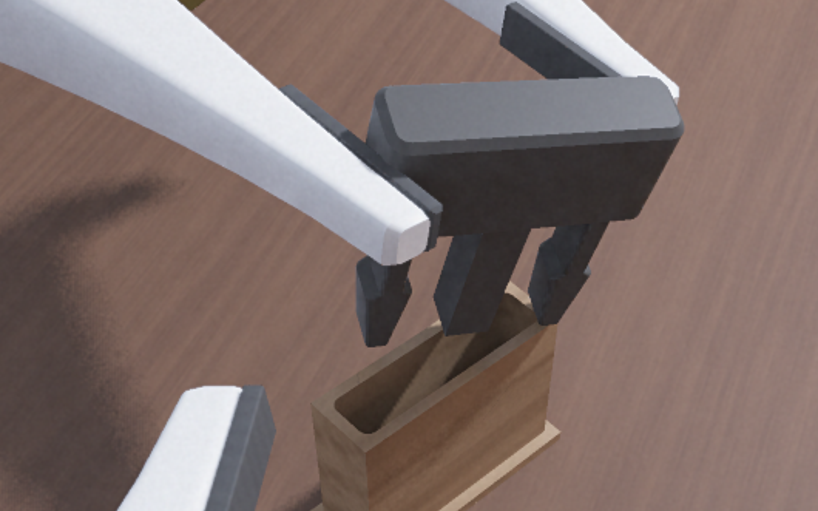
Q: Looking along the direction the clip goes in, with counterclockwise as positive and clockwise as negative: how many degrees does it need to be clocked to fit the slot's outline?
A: 26°
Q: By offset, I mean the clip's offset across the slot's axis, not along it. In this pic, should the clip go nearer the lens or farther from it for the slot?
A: Nearer
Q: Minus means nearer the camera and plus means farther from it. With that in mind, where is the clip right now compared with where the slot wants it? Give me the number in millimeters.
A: +5.7 mm
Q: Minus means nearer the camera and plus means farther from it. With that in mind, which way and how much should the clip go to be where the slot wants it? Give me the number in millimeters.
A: -5.7 mm
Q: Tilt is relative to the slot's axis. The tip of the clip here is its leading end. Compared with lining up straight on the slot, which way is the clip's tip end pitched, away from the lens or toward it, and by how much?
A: Away from the lens, 10°
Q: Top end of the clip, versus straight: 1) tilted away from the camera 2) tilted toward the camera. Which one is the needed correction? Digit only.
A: 1
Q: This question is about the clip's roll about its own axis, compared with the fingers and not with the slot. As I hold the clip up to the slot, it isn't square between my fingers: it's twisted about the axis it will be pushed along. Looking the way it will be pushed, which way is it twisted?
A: Clockwise
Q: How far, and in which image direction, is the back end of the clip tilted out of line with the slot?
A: 10° to the right
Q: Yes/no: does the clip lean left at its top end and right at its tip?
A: no
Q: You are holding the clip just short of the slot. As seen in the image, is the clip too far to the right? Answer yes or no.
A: Yes
